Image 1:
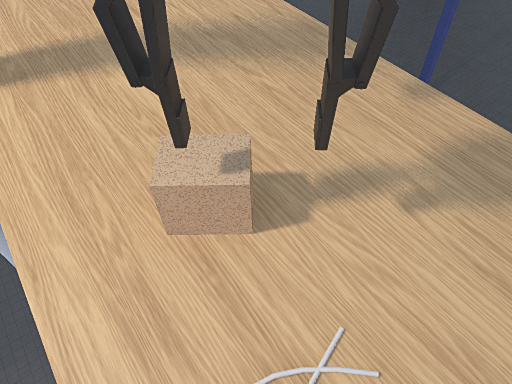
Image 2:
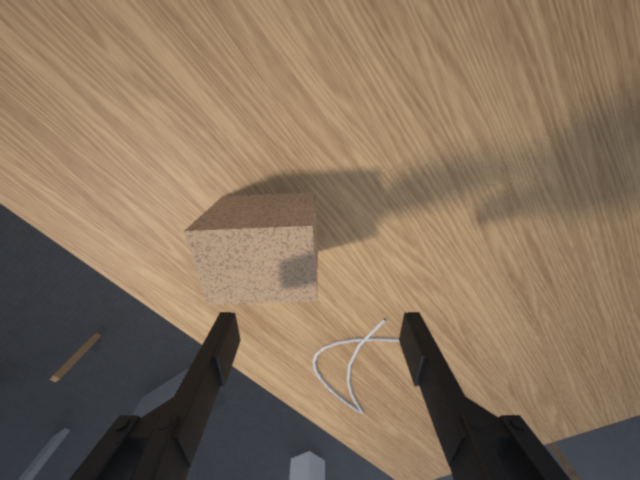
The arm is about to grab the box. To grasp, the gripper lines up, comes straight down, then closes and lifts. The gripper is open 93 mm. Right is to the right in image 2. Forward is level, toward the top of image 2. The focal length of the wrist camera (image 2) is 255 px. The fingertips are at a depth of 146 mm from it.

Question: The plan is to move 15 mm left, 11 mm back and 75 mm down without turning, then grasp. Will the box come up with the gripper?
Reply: No
